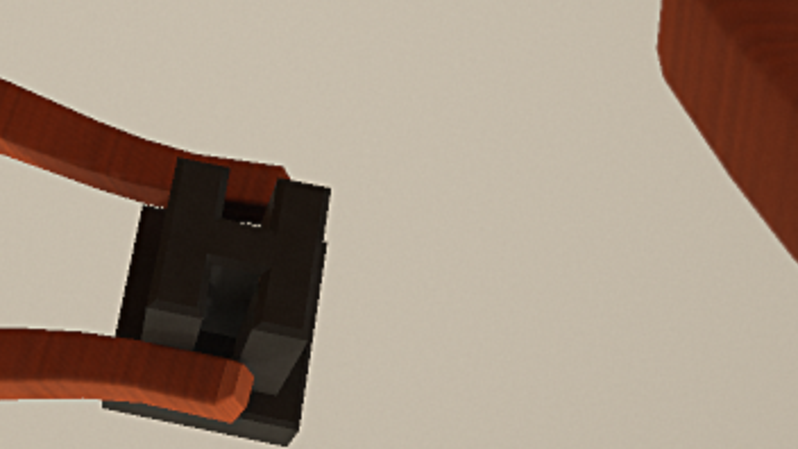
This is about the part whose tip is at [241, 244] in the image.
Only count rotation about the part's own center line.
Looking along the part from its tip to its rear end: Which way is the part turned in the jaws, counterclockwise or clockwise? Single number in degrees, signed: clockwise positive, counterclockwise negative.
-6

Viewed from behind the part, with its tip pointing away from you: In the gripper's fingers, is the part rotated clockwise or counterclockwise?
clockwise
